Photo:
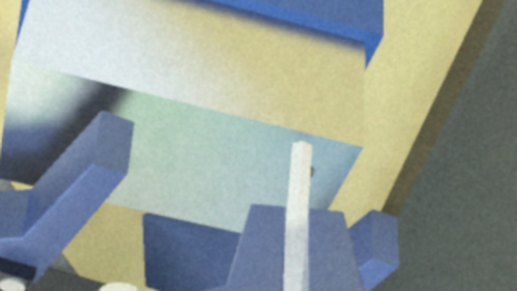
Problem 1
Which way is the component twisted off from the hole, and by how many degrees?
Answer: Counterclockwise, 13.2°
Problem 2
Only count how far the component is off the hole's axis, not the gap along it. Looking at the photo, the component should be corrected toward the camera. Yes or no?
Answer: No
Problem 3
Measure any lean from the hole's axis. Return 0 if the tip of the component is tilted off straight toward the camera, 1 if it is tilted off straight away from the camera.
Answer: 0
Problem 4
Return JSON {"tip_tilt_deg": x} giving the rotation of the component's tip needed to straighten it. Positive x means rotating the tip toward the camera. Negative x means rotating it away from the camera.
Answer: {"tip_tilt_deg": -3.2}
